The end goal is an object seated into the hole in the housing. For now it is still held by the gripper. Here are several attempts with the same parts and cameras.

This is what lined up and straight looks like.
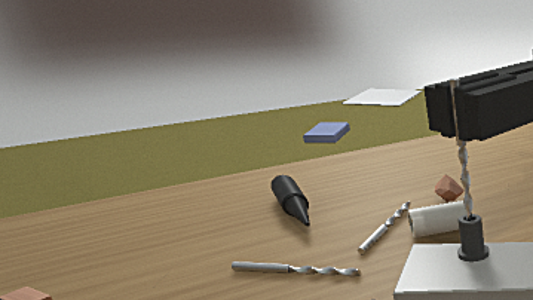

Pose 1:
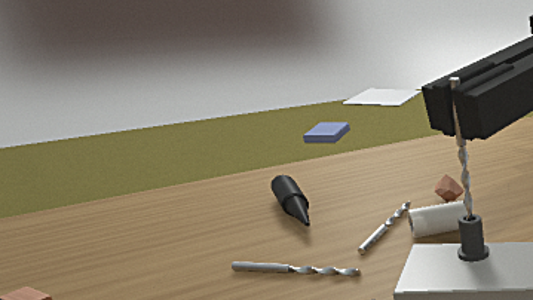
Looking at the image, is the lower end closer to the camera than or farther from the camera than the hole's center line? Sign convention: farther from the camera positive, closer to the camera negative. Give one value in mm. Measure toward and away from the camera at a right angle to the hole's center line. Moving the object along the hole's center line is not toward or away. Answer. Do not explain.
-0.1
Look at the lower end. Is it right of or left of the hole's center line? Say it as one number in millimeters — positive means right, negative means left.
+0.1
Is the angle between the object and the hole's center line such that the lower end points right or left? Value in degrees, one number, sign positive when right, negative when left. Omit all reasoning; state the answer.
0
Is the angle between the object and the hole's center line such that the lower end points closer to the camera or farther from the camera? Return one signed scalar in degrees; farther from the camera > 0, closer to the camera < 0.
0
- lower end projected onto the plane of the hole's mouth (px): (470, 218)

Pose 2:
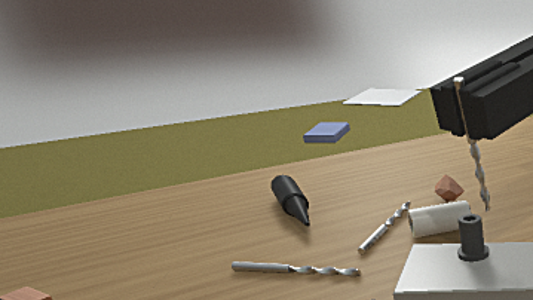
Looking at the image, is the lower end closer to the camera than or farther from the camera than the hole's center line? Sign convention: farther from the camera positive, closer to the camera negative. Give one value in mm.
+6.6
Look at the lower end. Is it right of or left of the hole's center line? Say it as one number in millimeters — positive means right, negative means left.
+8.5
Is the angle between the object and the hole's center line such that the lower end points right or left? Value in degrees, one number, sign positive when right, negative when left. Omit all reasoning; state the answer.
+7
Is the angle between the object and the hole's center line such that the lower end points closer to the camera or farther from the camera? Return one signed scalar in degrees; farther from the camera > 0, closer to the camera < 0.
+7
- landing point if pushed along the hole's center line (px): (488, 211)

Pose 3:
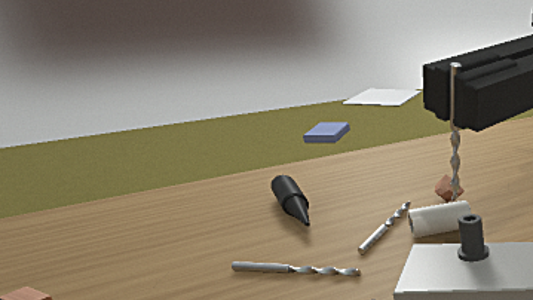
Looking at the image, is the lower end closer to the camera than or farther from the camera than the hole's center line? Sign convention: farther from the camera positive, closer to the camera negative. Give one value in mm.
+7.8
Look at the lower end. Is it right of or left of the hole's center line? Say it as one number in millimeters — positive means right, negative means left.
-5.5
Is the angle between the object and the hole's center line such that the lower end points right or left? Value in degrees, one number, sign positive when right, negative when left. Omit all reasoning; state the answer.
-6
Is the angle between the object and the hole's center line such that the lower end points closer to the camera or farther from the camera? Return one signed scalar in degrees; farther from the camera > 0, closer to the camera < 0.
+10
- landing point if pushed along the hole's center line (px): (456, 212)

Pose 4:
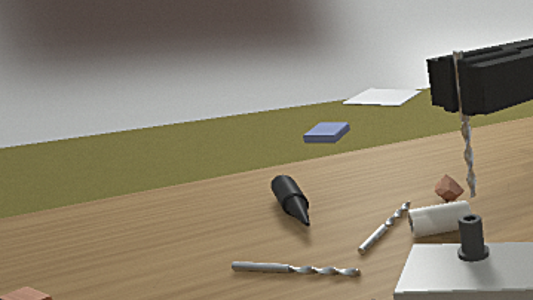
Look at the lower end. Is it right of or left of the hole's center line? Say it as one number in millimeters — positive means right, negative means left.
+2.4
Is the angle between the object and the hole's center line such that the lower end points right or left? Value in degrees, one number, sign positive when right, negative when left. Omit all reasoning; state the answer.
0
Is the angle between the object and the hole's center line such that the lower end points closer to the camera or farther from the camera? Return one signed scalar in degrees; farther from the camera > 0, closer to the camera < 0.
0
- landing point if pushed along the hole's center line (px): (475, 218)
